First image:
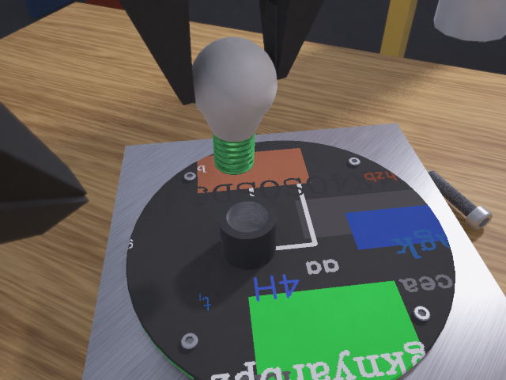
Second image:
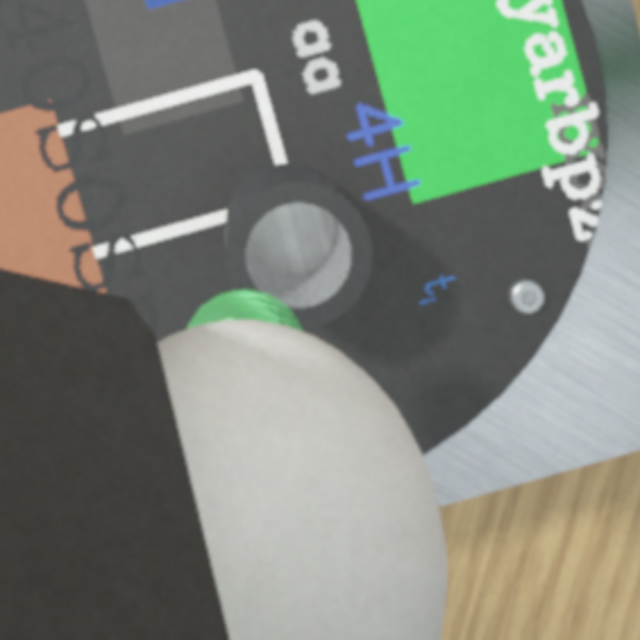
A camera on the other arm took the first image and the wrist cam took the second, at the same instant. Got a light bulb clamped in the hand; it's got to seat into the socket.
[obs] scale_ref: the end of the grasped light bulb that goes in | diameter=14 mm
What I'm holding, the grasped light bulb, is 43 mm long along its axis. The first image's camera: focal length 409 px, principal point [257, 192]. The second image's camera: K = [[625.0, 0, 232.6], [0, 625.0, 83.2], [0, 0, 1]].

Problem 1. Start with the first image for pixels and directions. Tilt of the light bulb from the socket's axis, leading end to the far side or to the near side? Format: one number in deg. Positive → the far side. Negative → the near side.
-1
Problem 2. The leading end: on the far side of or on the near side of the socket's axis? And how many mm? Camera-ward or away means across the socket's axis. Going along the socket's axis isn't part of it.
far side, 9.2 mm
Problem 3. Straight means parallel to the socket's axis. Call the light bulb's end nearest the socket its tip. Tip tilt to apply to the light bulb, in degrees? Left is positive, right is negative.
-3°
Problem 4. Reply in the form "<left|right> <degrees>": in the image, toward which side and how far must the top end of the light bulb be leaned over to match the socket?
left 3
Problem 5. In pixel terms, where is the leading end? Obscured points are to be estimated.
[234, 162]
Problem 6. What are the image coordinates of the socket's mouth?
[247, 216]
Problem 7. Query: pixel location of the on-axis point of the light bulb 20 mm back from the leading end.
[233, 112]
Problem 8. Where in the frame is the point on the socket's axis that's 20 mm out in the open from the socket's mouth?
[245, 174]
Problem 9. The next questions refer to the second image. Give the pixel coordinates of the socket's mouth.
[298, 255]
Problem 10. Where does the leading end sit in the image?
[244, 348]
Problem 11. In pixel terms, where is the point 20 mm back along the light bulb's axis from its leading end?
[243, 445]
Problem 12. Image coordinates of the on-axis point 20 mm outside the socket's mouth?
[319, 309]
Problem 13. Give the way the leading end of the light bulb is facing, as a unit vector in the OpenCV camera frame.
[0.02, 0.03, 1.00]
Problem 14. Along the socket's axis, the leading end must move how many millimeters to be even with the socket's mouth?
17.5 mm
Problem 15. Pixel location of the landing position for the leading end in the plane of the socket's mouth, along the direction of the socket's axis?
[241, 293]
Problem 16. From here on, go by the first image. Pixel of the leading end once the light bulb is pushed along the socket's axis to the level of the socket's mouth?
[236, 198]
